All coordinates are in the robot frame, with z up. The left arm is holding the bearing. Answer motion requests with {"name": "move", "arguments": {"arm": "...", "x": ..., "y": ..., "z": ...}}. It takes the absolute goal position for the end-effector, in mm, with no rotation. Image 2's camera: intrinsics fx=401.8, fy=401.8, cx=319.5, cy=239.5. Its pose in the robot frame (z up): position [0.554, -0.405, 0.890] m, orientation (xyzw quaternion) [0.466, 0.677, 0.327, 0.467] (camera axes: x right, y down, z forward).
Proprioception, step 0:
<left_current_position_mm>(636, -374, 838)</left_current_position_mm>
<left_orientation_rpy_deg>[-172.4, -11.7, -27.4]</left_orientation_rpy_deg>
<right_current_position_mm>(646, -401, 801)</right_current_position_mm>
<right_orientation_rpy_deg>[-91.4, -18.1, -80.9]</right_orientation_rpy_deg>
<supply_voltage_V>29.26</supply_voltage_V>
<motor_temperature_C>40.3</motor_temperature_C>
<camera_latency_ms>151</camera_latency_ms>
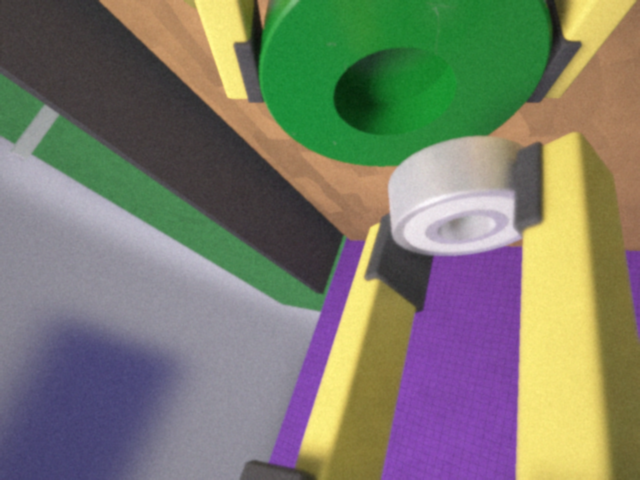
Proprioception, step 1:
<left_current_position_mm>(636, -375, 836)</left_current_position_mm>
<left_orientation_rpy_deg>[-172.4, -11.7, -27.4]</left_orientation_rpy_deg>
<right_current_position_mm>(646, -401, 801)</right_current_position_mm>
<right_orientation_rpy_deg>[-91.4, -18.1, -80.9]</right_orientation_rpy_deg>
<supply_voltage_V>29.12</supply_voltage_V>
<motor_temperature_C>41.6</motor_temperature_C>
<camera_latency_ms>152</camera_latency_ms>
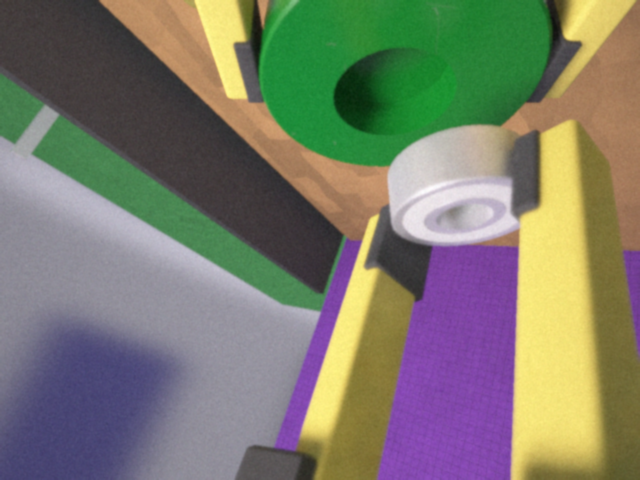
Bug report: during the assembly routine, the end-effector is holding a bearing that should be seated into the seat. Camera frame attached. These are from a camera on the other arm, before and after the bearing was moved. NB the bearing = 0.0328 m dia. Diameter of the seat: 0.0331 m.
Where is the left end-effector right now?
(636, -375, 836)
